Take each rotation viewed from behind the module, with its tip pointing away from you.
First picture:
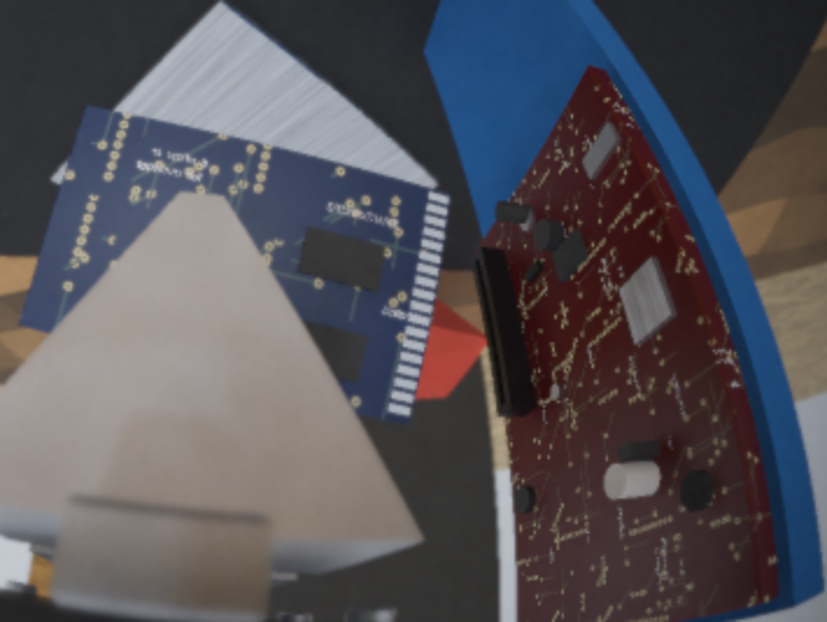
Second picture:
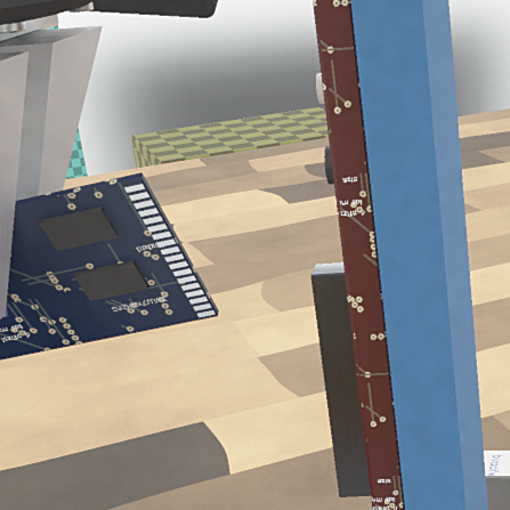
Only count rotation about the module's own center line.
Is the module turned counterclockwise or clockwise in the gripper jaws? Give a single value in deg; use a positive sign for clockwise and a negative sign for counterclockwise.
24
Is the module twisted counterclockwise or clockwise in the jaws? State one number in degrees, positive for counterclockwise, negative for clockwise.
-24
